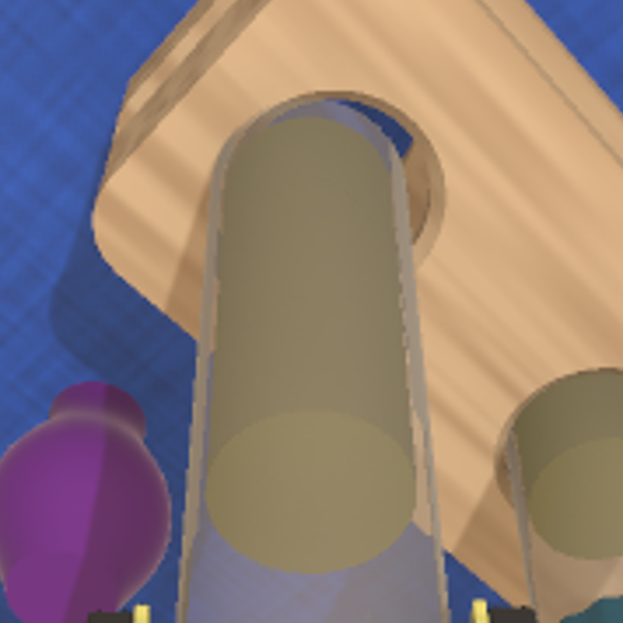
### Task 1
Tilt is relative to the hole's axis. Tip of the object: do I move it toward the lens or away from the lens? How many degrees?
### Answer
Away from the lens, 4°
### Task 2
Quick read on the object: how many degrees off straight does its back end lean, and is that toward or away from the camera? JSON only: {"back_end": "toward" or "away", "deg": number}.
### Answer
{"back_end": "away", "deg": 4}
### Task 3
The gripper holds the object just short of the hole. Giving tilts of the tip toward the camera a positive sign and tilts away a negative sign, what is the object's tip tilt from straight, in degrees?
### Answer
+4°
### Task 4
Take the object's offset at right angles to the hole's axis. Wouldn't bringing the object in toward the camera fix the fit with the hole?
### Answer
No
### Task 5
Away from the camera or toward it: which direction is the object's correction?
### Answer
Away from the camera.
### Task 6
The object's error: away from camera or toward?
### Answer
Toward the camera.
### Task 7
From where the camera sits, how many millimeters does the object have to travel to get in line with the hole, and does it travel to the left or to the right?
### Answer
3 mm, to the right
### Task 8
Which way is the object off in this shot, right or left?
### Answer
It's off to the left.
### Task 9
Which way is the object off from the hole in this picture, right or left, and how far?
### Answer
Left, 3 mm
